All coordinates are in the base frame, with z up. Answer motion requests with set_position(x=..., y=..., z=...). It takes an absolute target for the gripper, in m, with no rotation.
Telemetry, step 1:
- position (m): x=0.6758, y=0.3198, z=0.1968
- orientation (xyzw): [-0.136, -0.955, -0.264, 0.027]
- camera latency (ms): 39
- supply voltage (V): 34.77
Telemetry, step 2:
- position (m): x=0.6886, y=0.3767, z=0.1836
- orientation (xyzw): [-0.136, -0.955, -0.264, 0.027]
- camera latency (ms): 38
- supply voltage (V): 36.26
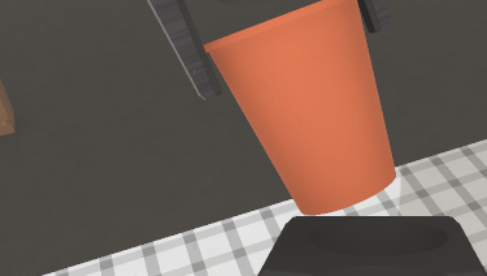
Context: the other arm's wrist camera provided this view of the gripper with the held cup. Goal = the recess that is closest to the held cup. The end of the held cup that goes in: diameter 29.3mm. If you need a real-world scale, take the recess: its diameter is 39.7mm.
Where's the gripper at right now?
x=0.6886, y=0.3767, z=0.1836
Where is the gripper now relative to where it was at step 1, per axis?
x=0.0128, y=0.0569, z=-0.0132
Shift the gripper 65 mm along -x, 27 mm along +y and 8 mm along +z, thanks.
set_position(x=0.6236, y=0.4037, z=0.1916)
